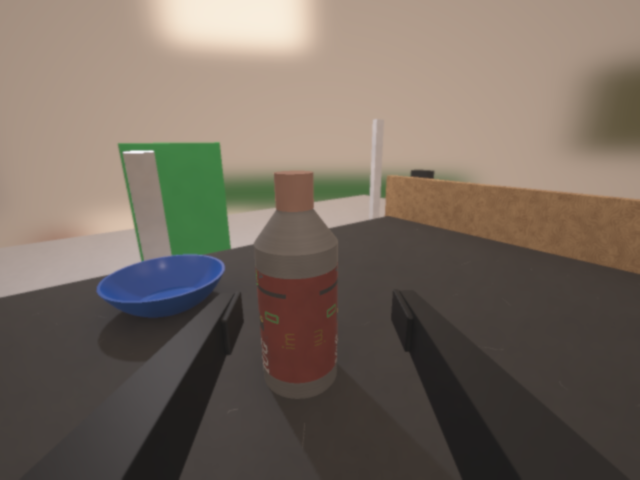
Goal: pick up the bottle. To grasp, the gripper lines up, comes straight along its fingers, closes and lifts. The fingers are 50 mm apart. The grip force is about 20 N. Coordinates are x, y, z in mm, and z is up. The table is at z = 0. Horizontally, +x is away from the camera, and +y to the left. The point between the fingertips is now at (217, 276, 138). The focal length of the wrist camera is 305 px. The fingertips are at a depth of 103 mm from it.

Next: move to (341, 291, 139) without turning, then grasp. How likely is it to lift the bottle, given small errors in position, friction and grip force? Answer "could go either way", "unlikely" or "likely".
could go either way

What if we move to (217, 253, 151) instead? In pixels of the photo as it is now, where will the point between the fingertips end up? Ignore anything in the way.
(386, 267)

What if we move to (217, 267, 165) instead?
(346, 228)

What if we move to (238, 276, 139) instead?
(317, 275)

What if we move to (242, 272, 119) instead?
(327, 315)

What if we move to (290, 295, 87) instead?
(288, 318)

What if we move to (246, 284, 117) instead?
(301, 312)

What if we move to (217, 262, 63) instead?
(352, 467)

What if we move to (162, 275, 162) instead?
(321, 349)
